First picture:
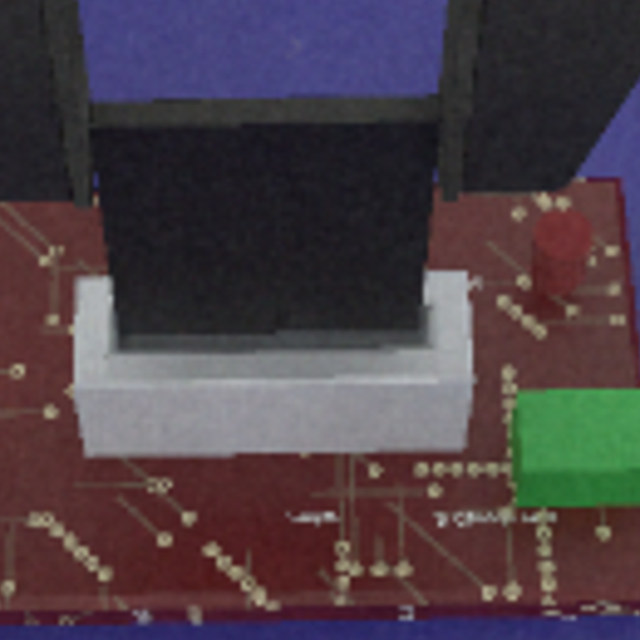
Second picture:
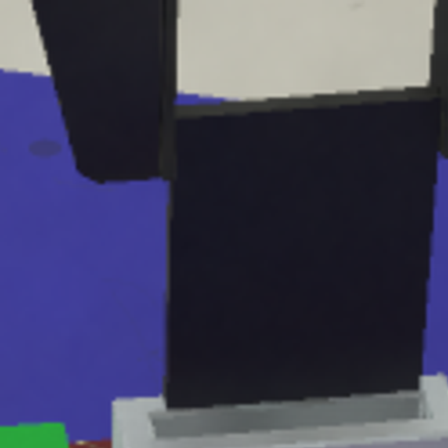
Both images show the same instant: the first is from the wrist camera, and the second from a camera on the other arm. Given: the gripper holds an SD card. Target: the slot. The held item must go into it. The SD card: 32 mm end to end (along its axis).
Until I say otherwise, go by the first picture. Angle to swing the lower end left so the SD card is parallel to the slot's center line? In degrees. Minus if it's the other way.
0
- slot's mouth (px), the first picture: (272, 326)
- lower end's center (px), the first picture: (268, 322)
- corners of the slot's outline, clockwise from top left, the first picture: (113, 308), (430, 303), (432, 344), (113, 350)
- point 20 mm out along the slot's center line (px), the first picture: (270, 203)
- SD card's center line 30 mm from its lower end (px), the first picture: (264, 124)
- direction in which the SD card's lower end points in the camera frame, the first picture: [0.02, 0.50, 0.87]
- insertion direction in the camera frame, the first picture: [0.02, 0.50, 0.87]
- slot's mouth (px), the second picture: (288, 414)
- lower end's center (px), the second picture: (291, 395)
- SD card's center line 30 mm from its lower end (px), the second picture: (304, 119)
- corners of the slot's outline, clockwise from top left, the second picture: (150, 414), (419, 393), (427, 415), (156, 436)
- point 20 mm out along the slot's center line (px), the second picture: (297, 235)
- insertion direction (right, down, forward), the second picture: [0.06, 0.80, 0.60]
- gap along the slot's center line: 1.8 mm
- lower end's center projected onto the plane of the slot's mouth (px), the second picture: (290, 411)
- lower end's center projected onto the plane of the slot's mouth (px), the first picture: (268, 332)
